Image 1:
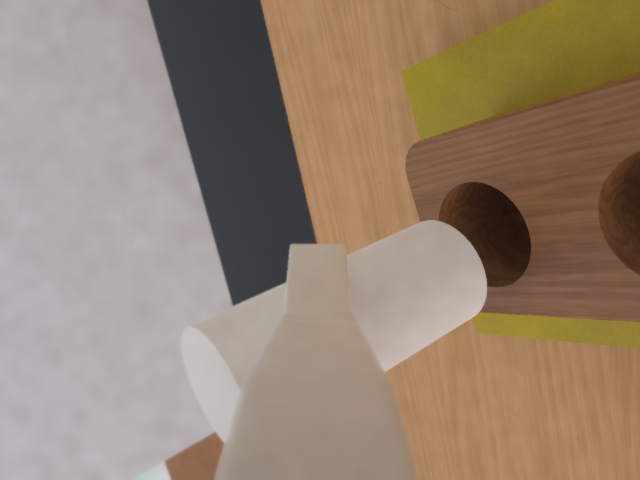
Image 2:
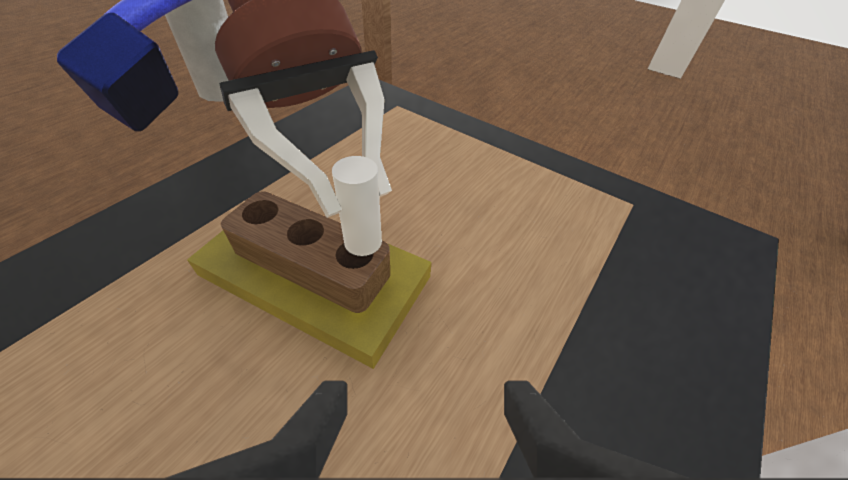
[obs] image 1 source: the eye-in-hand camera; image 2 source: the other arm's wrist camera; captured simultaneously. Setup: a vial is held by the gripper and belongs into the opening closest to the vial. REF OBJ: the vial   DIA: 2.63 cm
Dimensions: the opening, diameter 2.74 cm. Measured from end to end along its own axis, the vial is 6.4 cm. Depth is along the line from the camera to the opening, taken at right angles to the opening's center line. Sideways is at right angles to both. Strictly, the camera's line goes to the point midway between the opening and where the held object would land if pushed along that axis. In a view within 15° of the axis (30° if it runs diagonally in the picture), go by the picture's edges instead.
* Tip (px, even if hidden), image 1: (445,269)
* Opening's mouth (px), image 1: (481,235)
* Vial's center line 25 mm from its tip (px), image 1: (370,309)
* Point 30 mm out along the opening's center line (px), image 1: (394,279)
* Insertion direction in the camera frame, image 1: [0.78, -0.32, 0.53]
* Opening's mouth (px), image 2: (354,253)
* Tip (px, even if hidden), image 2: (363,242)
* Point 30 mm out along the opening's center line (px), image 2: (350,225)
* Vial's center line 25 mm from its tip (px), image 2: (360,217)
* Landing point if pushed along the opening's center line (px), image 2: (364,251)
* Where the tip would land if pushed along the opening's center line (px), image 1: (471,255)
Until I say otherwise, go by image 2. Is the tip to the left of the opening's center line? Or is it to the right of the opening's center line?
Right
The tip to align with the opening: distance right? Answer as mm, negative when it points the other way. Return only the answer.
-7.0
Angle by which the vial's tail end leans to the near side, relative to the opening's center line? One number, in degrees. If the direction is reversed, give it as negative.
0
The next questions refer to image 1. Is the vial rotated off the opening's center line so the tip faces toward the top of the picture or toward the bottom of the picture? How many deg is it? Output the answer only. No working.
0°
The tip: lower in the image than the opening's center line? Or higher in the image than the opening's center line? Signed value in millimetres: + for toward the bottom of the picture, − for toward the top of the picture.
3.3
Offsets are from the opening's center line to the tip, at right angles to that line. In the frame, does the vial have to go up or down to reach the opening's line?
It has to go up in the frame.
